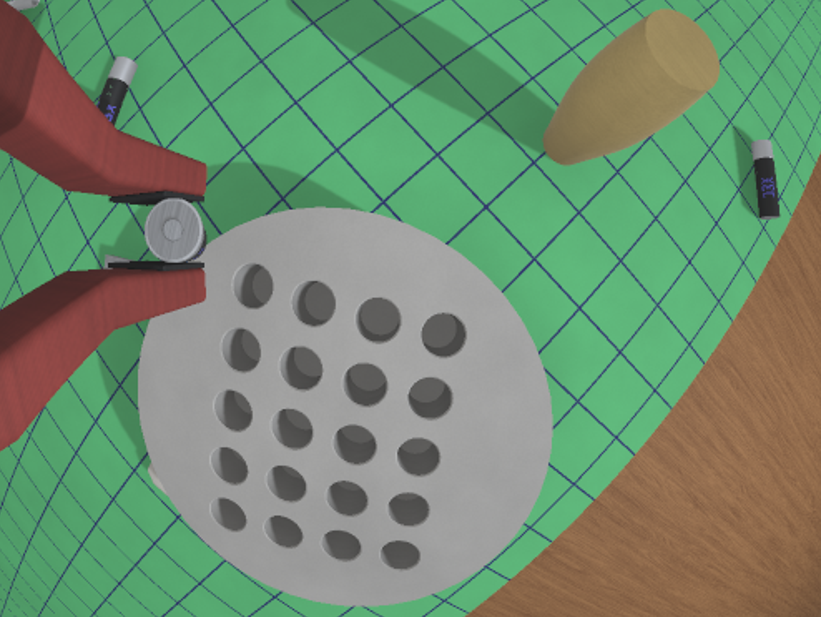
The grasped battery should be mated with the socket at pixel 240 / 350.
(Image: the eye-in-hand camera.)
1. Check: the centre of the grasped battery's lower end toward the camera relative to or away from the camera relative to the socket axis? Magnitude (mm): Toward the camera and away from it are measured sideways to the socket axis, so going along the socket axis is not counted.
13.0 mm away

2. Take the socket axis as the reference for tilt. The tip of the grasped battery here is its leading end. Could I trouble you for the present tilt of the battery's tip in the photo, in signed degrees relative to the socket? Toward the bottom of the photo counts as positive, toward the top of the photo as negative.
-5°

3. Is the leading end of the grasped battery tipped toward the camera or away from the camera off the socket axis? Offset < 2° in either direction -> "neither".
Away

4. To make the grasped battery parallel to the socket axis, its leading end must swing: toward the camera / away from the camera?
Toward

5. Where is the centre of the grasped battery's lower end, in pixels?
(187, 239)

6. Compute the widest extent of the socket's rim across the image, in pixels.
44

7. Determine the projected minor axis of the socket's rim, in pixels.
37

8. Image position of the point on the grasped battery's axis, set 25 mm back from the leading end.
(181, 235)

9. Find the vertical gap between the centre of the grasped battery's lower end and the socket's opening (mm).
10.8

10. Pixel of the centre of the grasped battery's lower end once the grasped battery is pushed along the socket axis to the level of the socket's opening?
(200, 242)
